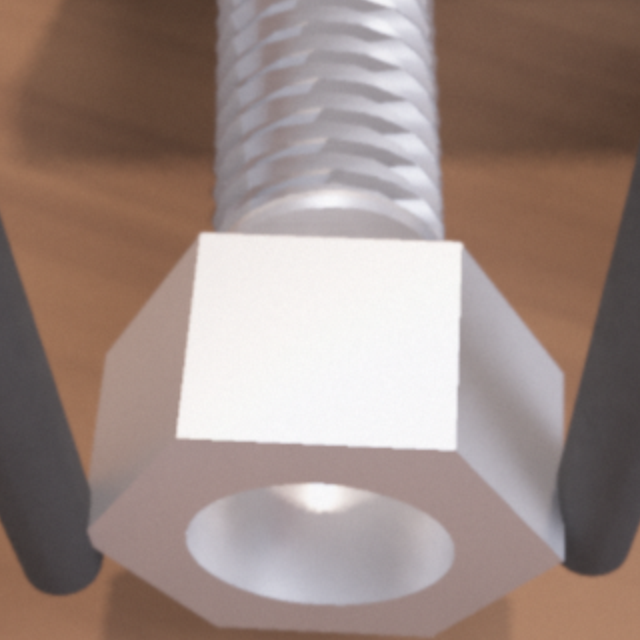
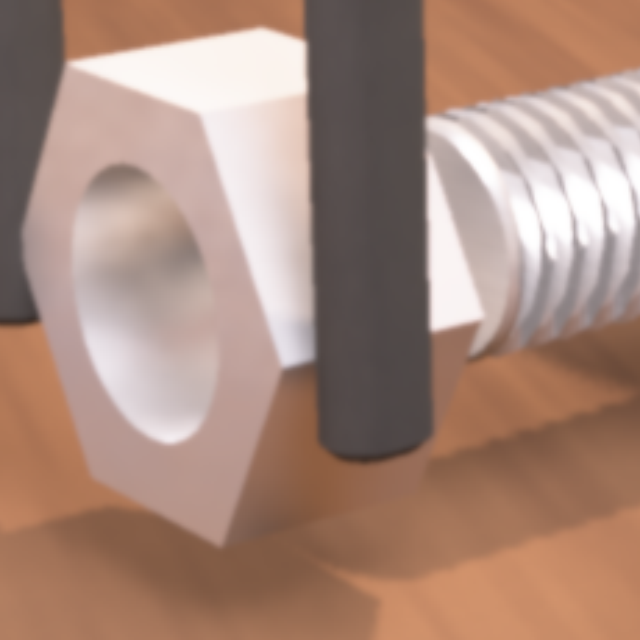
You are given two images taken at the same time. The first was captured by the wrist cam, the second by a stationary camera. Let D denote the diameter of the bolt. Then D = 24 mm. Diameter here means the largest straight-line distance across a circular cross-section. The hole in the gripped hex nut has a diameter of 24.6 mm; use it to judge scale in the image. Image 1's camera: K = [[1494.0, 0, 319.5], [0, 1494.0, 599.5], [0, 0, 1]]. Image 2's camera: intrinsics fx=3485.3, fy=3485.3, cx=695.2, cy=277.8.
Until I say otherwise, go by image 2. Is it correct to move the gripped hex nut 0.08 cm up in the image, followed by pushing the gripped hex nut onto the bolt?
Not yet. That move goes the wrong way. Tilt the gripped hex nut's back end 4° toward the camera, pivoting on its leading end. Shift the gripped hex nut 0.08 cm down in the image. Then guide it straight on.
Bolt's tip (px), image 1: [330, 276]
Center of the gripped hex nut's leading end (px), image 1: [333, 361]
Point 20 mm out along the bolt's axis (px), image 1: [333, 449]
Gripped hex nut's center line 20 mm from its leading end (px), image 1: [320, 545]
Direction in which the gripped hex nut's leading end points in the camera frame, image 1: [0.06, -0.91, 0.41]
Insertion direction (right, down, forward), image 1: [-0.01, -0.91, 0.42]
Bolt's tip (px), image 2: [432, 244]
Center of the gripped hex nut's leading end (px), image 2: [341, 258]
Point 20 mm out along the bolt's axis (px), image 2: [256, 288]
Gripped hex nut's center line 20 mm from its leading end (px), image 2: [147, 302]
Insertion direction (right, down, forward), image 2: [0.73, -0.20, 0.66]
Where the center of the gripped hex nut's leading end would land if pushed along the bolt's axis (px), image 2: [433, 235]
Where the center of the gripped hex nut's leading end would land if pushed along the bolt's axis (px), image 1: [331, 271]
